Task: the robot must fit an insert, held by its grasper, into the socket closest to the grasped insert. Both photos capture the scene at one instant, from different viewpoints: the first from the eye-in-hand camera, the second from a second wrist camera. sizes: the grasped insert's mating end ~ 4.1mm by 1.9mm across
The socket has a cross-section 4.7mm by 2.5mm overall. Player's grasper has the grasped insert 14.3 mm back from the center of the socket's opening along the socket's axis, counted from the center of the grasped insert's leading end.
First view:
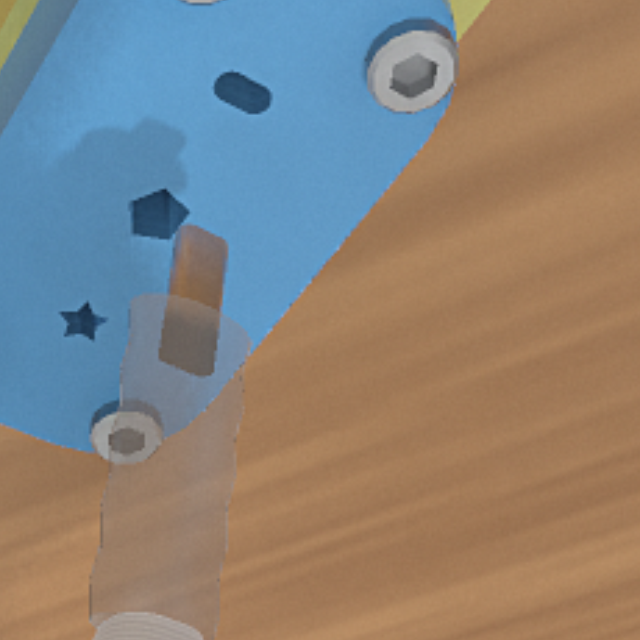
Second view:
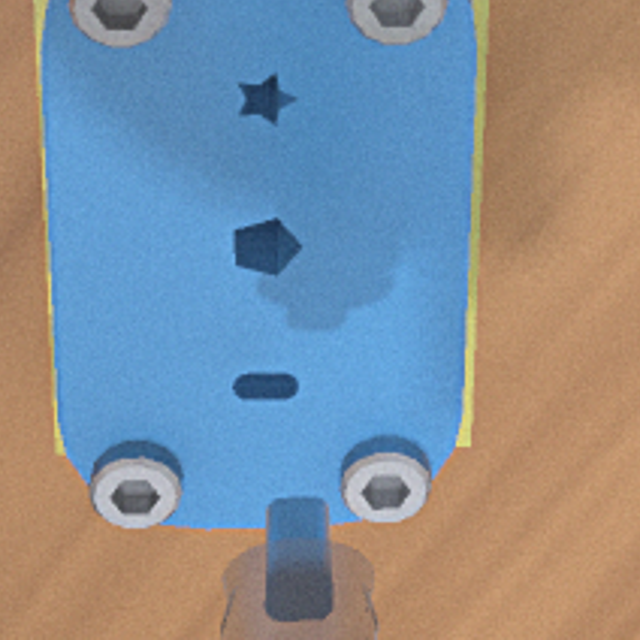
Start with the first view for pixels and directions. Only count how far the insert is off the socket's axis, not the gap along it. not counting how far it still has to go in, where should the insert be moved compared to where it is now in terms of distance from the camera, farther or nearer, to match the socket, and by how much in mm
nearer, 1.1 mm
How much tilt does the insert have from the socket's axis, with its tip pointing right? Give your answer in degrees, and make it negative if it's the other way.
9.7
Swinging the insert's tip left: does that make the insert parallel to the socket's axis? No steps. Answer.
yes
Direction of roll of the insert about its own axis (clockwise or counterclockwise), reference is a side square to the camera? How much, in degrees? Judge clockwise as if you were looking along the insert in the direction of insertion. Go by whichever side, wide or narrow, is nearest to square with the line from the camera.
clockwise, 27.0°
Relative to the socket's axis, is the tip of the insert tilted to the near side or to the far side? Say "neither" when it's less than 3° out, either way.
near side
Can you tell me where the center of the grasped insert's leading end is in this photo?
[202, 238]
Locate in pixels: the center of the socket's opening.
[242, 93]
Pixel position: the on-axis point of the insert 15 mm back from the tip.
[178, 421]
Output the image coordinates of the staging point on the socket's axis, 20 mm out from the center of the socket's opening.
[261, 273]
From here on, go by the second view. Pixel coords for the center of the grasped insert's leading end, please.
[297, 510]
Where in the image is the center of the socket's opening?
[266, 386]
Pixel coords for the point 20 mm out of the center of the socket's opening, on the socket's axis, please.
[259, 621]
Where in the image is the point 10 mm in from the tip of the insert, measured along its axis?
[299, 603]
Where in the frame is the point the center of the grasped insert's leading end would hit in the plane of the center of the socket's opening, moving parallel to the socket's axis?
[298, 350]
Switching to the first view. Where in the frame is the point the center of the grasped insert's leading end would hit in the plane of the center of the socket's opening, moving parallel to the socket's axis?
[193, 113]
